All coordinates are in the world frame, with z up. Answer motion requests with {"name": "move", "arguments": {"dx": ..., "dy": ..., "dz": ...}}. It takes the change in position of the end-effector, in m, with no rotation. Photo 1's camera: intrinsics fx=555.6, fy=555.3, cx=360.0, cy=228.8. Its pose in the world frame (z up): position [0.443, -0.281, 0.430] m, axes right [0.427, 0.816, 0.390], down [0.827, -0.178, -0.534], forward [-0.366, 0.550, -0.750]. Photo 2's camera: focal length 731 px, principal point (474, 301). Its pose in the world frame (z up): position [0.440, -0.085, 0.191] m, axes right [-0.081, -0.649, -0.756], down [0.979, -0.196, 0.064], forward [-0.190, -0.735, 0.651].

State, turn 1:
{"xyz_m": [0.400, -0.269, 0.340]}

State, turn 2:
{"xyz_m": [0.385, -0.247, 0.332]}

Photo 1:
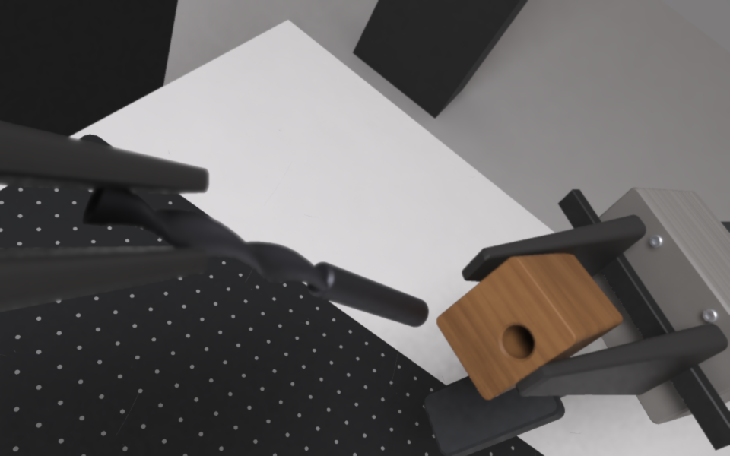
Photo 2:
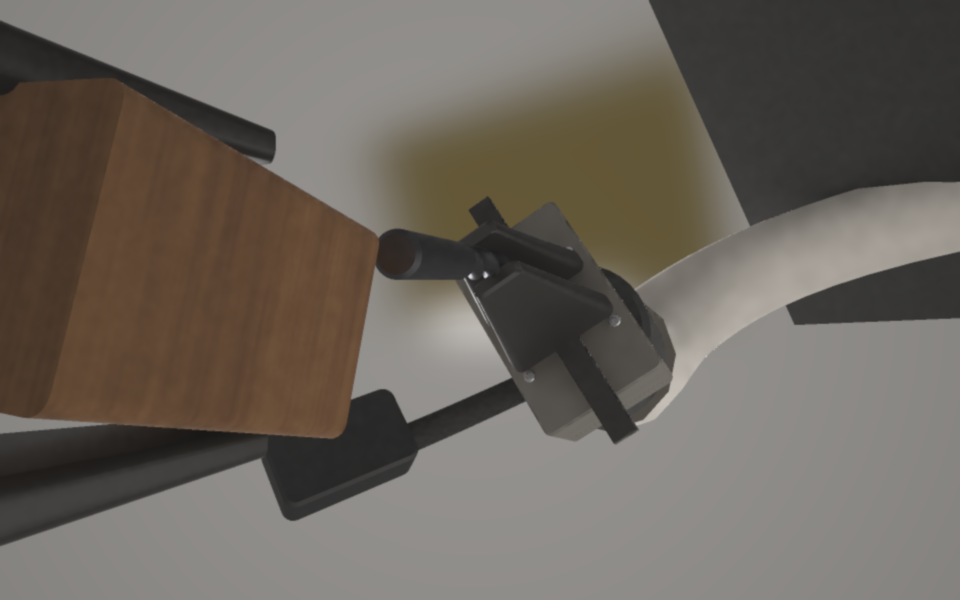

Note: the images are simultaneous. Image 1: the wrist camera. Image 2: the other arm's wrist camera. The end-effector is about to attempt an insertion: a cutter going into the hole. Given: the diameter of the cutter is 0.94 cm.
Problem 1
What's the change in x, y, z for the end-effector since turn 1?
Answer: [-0.015, 0.022, -0.008]
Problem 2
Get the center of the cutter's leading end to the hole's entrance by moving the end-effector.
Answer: {"name": "move", "arguments": {"dx": 0.022, "dy": 0.022, "dz": 0.011}}
